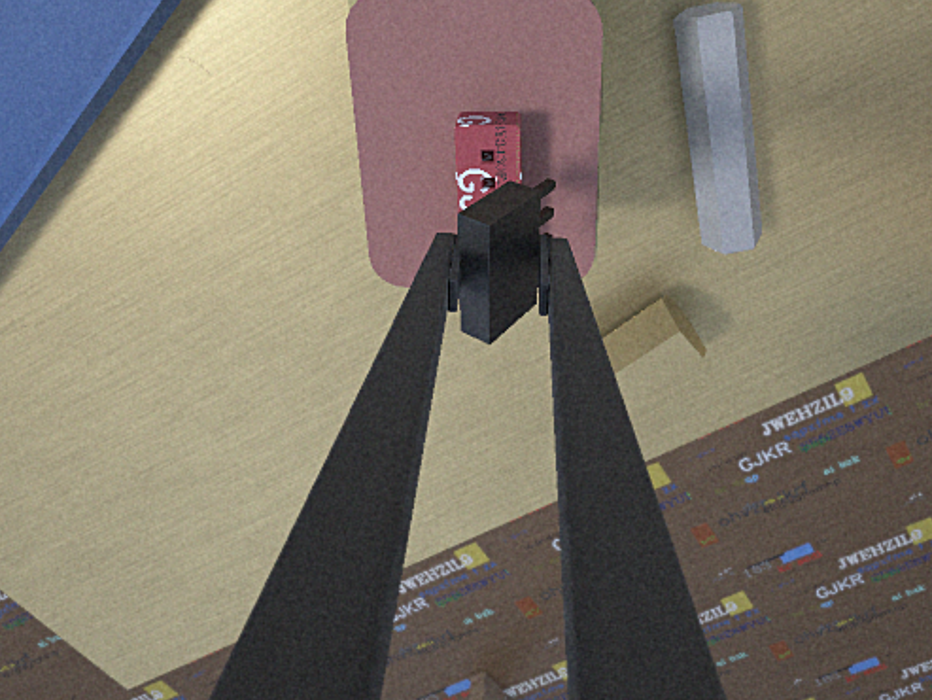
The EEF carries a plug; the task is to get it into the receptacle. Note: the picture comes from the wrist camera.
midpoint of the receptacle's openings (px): [489, 196]
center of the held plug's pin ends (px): [549, 224]
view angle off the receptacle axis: 24°
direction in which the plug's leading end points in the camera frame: [0.55, -0.39, 0.74]
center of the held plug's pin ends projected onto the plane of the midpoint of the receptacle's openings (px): [547, 198]
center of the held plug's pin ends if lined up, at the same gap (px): [486, 223]
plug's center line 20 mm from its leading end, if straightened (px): [552, 260]
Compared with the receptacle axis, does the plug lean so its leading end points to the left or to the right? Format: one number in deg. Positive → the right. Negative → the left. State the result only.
34
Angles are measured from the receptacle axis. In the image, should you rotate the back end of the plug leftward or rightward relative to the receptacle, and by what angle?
Rightward, 34°
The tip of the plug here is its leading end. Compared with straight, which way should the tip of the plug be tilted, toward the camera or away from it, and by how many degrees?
Away from the camera, 5°
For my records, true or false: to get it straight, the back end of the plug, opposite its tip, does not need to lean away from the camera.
True
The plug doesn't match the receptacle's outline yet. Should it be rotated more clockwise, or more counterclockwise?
It should be rotated more counterclockwise.
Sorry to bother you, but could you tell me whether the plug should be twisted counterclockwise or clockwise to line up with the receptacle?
Counterclockwise
